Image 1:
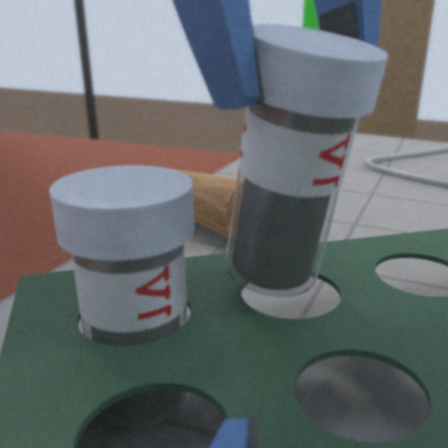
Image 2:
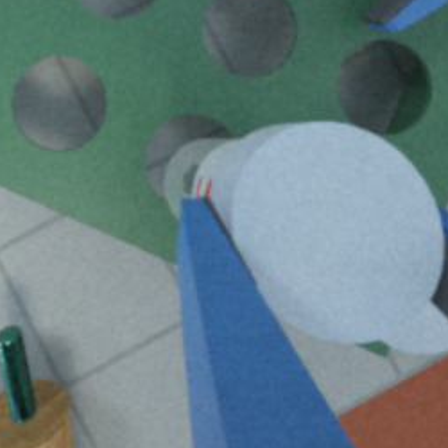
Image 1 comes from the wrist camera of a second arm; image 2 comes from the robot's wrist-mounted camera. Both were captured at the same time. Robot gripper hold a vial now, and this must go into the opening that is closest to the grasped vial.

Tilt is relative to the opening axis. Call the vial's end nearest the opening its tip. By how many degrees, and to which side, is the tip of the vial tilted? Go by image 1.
7.9° to the left
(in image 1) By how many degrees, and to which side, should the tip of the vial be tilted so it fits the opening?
7.9° to the right
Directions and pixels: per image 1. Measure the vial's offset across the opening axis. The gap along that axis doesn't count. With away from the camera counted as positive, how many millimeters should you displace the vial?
-1.5 mm
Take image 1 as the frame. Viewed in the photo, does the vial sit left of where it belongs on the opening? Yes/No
Yes
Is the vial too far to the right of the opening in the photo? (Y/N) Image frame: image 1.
N
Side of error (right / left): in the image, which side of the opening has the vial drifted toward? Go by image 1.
Left
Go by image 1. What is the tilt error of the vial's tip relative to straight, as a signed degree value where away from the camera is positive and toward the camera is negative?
+6.9°
